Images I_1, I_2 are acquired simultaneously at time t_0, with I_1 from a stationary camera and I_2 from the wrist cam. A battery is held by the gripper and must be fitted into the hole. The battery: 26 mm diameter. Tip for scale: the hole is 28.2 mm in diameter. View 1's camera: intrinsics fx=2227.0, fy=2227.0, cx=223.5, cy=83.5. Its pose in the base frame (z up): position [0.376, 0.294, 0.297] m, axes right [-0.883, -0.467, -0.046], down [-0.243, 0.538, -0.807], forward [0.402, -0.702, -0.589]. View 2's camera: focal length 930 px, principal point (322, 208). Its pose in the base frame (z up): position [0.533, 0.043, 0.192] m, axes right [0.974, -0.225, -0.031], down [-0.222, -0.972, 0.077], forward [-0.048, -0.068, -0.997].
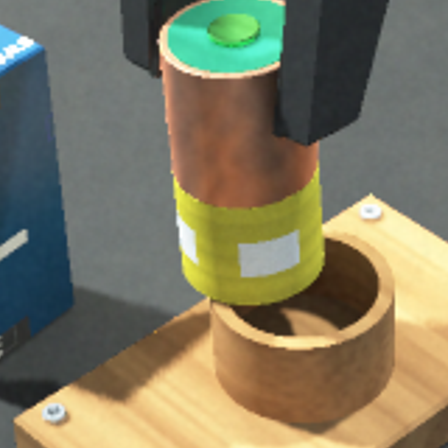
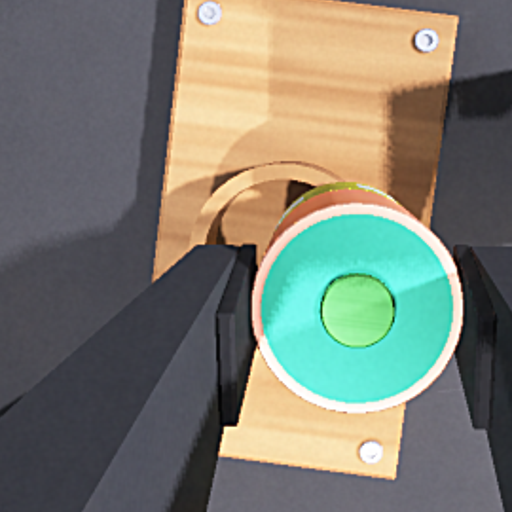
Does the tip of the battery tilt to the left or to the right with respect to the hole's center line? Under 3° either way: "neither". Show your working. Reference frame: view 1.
Tip at (253, 260)
50 mm back along its center line: (234, 33)
If it were straight, that would be at (242, 37)
The difference has a component of 7.9 px to the left
At about 5.87 px/mm, that's 7.9 / 5.87 = 1.3 mm
Its tail end leans asin(1.3 / 50) = 1° that way, so its tip points to the right
So: neither
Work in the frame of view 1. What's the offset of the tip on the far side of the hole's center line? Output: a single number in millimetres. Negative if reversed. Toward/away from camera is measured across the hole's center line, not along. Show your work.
Tip at (253, 260), hole at (301, 285)
Gap along the axis ≈ 0.6 mm
Pushed straight in, it lands at (253, 263)
Its miss has a component of 23.9 px further from the camera
Scale that way ≈ 3.61 px/mm
Offset = 23.9 / 3.61 = 6.6 mm
So: 6.6
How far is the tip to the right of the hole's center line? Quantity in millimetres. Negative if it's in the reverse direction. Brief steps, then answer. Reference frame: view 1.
Tip at (253, 260), hole at (301, 285)
Gap along the axis ≈ 0.6 mm
Pushed straight in, it lands at (253, 263)
Its miss has a component of 47.1 px to the left
Scale that way ≈ 5.49 px/mm
Offset = 47.1 / 5.49 = 8.6 mm
So: -8.6
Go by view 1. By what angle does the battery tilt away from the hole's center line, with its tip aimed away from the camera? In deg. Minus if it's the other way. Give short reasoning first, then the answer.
If it were straight, the battery would be seen about 49° from end-on
It's seen about 51° from end-on
Its tail end leans 51 - 49 = 2° further from the camera, so its tip points nearer to the camera
So: -2
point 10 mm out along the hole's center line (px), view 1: (300, 242)
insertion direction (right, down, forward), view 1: [0.05, 0.81, 0.59]
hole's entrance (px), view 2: (283, 259)
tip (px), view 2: (344, 255)
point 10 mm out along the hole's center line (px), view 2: (278, 267)
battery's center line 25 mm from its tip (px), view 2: (350, 277)
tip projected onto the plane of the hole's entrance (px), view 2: (344, 255)
